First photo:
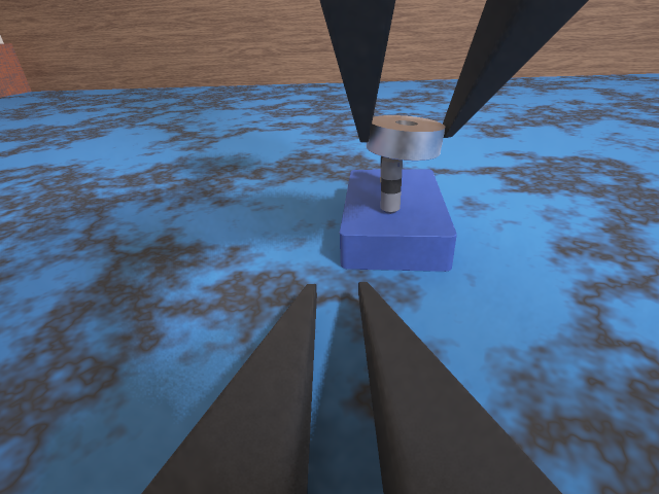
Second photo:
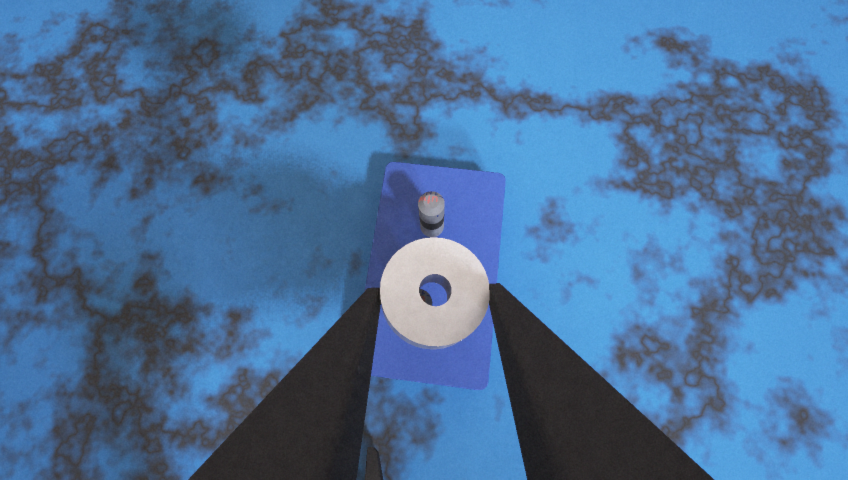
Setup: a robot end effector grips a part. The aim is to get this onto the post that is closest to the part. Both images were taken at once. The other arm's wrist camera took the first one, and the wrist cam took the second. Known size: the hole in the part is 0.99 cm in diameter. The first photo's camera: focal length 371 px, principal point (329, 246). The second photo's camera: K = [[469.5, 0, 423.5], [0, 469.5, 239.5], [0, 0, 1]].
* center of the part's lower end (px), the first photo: (402, 149)
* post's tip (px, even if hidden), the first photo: (392, 154)
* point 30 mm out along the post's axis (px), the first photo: (395, 82)
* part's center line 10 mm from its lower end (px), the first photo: (405, 127)
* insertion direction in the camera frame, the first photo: [0.04, 0.86, 0.51]
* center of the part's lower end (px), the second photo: (432, 297)
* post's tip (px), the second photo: (417, 301)
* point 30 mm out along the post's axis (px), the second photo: (413, 281)
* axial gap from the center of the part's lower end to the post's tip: 1.6 mm
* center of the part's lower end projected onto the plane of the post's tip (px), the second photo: (432, 298)
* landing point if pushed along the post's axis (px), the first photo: (402, 153)
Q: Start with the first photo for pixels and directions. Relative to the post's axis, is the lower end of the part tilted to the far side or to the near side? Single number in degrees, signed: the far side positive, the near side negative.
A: -1.1
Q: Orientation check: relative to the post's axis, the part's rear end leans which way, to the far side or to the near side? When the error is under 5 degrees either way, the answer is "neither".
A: neither
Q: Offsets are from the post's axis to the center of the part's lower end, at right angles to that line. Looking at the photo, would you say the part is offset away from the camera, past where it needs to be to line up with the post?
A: Yes
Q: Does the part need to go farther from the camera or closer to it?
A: Closer to the camera, by 2.0 mm.
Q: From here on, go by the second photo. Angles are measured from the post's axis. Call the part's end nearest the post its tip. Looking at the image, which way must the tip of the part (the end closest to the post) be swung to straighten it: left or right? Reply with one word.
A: right
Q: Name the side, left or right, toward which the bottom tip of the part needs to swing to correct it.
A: right
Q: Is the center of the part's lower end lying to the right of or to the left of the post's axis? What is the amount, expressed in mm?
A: right, 4.7 mm
